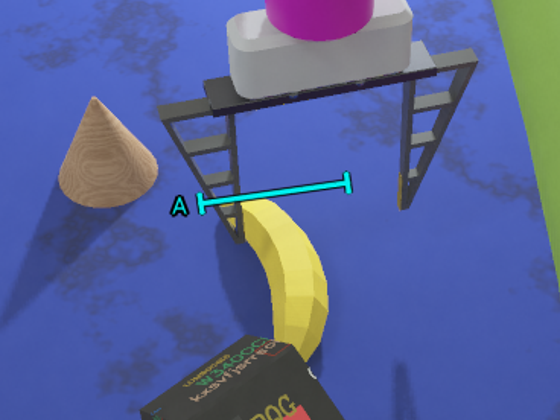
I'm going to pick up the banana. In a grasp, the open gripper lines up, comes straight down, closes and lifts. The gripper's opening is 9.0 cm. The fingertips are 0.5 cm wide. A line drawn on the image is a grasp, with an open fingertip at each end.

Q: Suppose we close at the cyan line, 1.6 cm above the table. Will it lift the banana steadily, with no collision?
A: No
